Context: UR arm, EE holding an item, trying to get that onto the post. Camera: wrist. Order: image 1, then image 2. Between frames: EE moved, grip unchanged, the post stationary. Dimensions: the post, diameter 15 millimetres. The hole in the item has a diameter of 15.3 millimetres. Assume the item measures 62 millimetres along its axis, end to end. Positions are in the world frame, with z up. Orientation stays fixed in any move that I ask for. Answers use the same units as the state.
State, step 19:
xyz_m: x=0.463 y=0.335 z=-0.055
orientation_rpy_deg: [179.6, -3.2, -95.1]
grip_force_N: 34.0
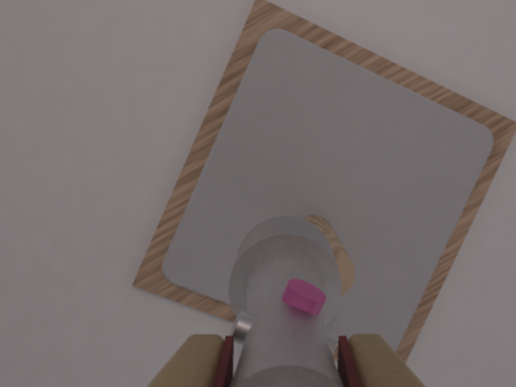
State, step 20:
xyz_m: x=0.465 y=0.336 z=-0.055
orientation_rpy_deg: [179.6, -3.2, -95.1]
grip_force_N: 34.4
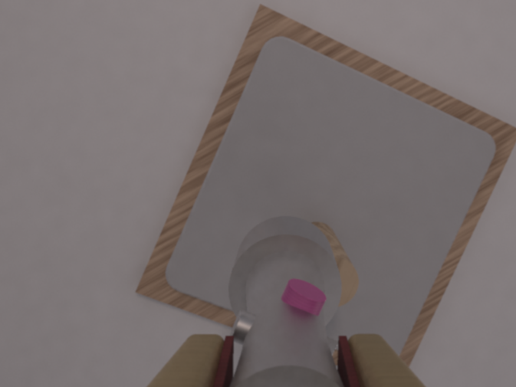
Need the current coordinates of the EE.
x=0.465 y=0.336 z=-0.055

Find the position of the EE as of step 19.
x=0.463 y=0.335 z=-0.055
